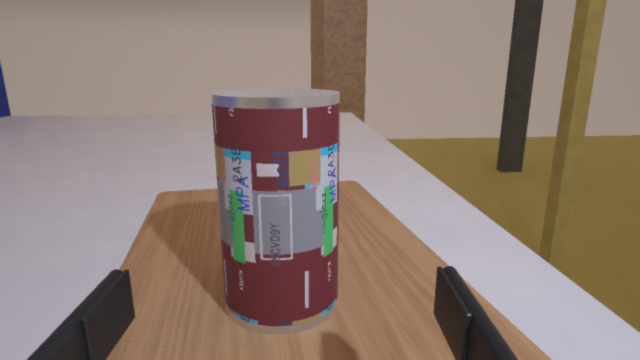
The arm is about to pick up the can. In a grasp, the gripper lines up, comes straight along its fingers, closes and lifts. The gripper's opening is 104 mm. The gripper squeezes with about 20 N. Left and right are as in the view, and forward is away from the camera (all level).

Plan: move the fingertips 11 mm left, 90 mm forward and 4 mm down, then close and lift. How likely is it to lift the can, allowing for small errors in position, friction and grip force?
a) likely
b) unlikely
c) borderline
a

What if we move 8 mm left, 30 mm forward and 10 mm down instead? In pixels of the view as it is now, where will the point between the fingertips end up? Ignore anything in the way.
(272, 276)

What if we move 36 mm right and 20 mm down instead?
(386, 342)

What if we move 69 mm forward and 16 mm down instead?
(296, 249)

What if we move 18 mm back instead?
(279, 323)

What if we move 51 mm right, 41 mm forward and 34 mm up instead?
(414, 166)

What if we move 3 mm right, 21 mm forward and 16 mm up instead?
(296, 224)

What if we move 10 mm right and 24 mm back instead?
(312, 335)
